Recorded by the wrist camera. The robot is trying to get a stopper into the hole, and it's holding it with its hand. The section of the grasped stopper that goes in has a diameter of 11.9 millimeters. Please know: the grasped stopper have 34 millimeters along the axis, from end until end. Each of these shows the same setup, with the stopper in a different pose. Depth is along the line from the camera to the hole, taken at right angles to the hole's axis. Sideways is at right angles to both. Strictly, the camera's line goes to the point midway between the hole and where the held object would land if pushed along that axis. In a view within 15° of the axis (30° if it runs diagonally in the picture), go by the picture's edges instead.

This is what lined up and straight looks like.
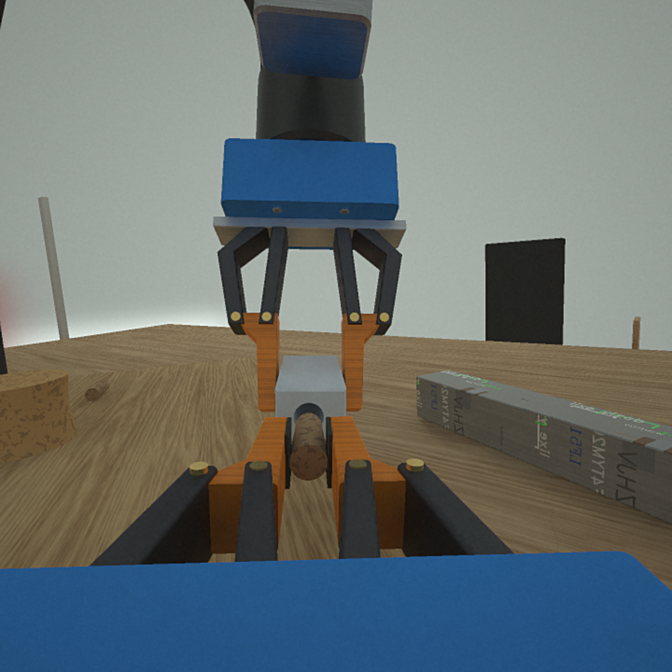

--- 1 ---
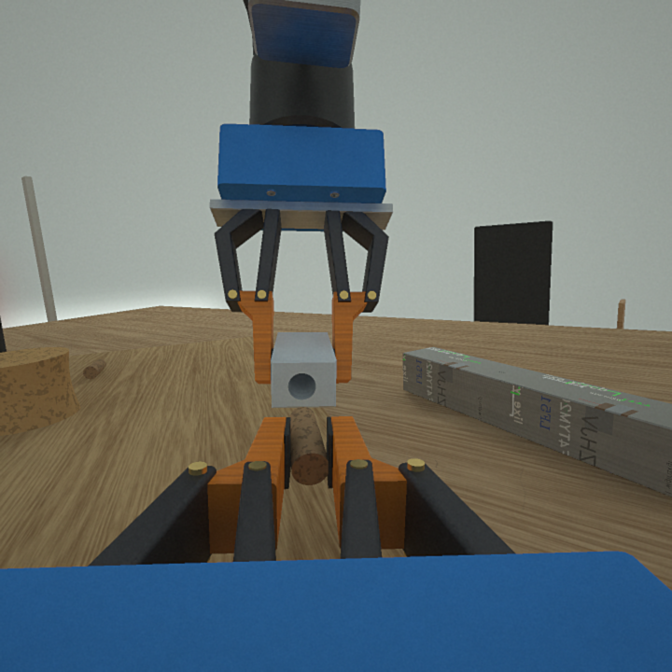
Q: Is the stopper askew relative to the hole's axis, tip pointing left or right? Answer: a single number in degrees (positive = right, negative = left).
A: -4.2

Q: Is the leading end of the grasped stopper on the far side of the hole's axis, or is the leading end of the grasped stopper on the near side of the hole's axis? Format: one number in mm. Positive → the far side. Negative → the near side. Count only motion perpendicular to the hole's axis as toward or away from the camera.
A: +4.1

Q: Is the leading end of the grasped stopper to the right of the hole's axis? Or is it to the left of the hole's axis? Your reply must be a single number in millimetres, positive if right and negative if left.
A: -0.1

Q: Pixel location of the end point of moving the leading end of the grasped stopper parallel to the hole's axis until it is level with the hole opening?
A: (301, 395)

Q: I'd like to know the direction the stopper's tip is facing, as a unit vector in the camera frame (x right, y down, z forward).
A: [-0.16, -0.33, 0.93]

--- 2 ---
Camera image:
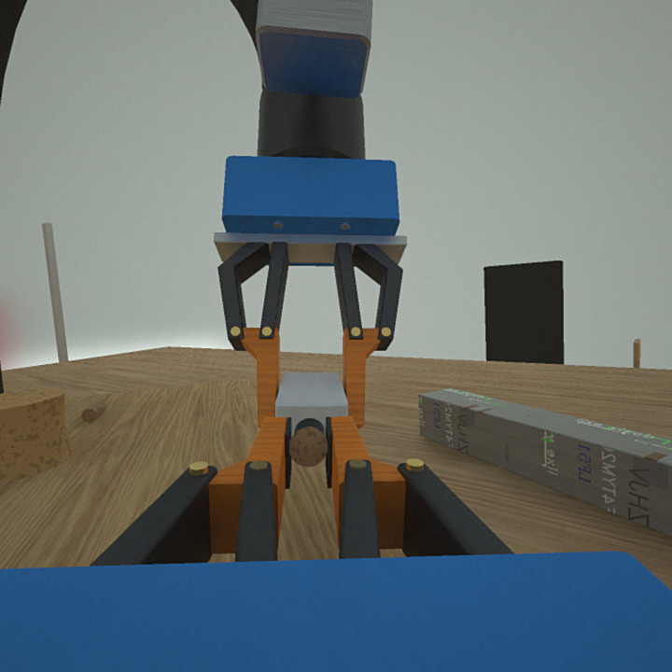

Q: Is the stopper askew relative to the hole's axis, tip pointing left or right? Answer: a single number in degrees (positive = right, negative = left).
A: +0.8

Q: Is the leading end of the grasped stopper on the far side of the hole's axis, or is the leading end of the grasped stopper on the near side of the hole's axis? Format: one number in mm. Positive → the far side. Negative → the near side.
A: +1.6

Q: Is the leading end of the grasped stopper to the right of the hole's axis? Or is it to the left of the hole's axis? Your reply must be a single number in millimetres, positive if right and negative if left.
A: 0.0

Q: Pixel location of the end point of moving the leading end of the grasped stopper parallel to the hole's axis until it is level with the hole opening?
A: (309, 436)

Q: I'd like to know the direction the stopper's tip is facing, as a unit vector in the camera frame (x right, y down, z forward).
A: [-0.05, 0.17, 0.98]

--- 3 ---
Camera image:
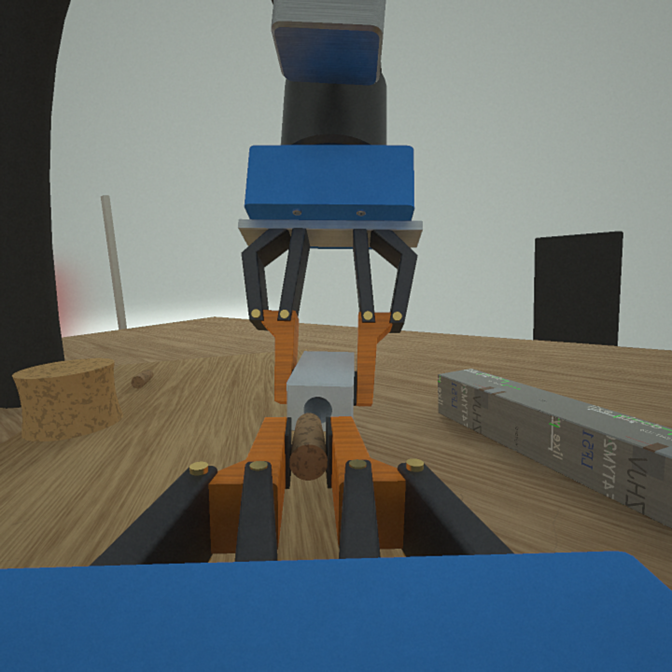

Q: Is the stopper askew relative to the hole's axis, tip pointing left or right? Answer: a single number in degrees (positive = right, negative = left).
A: -5.7

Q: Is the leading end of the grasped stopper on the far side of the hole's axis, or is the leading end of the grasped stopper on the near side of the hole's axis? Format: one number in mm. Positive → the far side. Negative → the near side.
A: -0.5

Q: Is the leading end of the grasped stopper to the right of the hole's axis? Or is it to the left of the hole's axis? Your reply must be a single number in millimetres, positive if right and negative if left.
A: -2.1

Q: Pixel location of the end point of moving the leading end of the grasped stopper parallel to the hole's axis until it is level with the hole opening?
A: (313, 408)

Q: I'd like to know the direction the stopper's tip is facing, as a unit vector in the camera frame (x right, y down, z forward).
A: [-0.06, -0.16, 0.98]

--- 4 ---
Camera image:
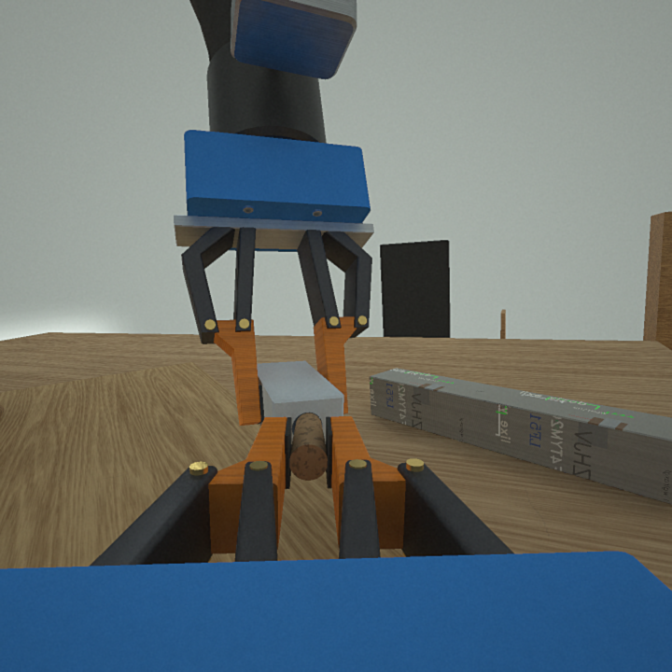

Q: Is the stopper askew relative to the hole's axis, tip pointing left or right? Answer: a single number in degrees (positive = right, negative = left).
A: +14.4

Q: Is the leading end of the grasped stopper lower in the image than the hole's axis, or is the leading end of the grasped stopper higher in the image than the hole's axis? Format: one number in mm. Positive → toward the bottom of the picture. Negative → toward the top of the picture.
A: -1.7

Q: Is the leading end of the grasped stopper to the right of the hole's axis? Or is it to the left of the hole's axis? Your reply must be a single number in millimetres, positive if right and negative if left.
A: +0.1

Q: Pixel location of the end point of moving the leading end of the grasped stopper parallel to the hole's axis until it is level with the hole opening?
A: (307, 423)

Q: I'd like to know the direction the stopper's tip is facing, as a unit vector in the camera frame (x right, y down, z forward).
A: [-0.06, -0.16, 0.98]

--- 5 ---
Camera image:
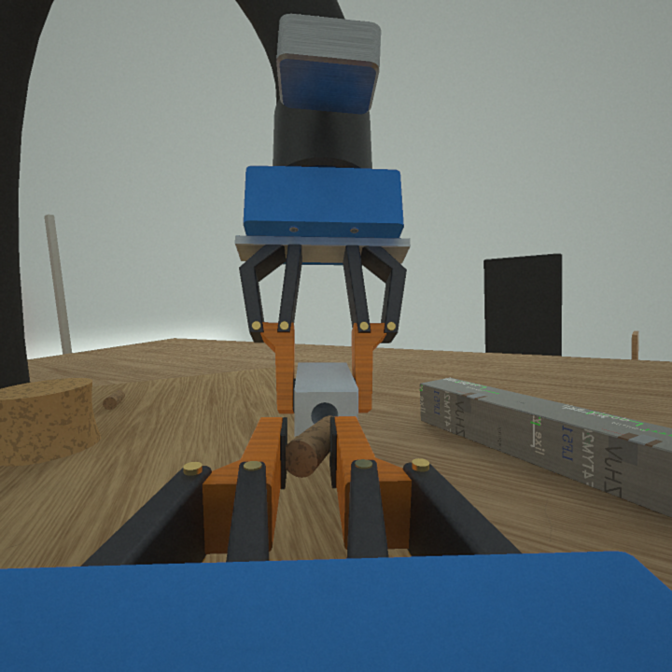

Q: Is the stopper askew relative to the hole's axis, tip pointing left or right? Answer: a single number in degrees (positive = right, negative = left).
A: +20.7

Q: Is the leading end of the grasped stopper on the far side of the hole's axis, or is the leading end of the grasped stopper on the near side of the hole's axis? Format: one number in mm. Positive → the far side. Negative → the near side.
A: -3.8

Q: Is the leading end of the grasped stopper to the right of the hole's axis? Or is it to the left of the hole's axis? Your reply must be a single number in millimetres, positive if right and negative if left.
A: +2.0

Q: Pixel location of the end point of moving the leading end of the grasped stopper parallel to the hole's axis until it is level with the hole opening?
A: (328, 407)

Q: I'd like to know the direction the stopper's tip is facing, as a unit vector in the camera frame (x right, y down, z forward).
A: [0.30, -0.10, 0.95]

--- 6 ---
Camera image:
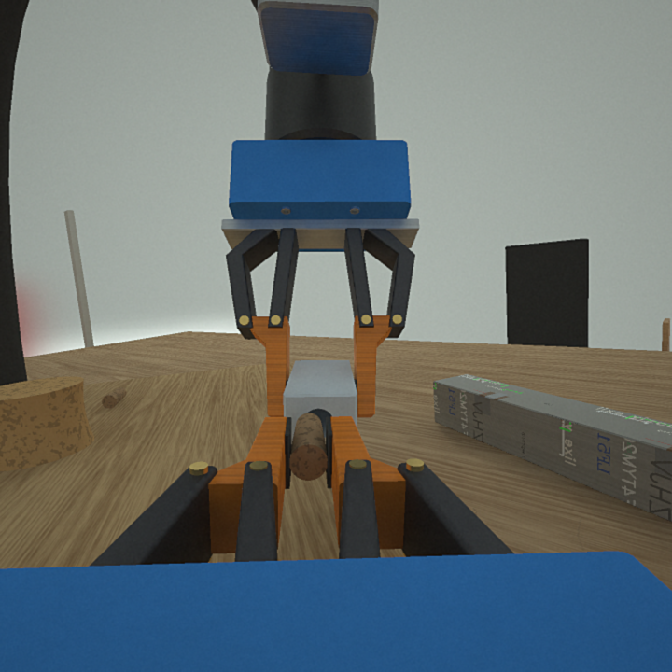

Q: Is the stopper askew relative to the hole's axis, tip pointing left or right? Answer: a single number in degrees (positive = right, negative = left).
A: -2.5

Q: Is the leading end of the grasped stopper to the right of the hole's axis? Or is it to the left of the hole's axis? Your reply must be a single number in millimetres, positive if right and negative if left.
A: -3.9

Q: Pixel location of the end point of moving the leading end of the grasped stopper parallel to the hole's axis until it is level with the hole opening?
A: (308, 423)

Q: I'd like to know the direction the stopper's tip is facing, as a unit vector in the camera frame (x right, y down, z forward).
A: [-0.06, -0.16, 0.98]

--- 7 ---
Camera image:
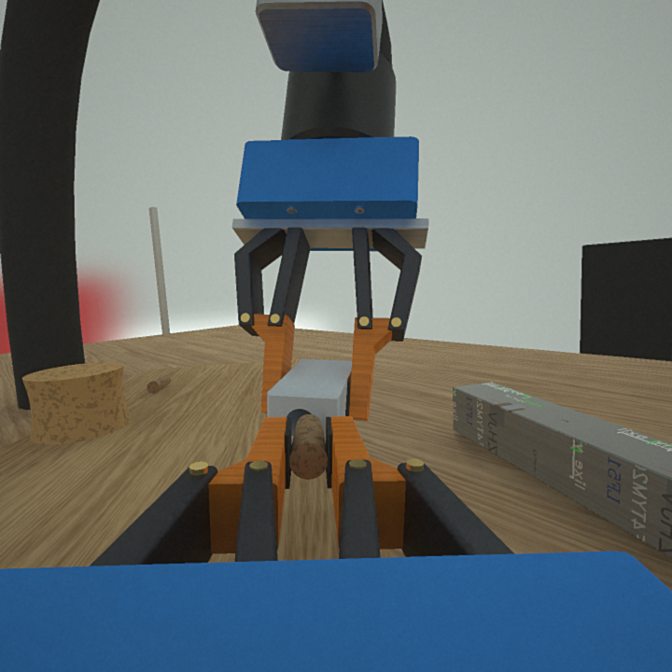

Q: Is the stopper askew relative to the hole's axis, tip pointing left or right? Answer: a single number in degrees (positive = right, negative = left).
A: -9.1

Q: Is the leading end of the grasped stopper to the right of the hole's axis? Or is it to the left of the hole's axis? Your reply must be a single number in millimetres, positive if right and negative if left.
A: +3.5

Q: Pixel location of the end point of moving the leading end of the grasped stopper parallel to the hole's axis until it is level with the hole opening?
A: (310, 424)

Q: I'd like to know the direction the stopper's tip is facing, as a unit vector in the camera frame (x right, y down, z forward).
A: [-0.06, -0.13, 0.99]
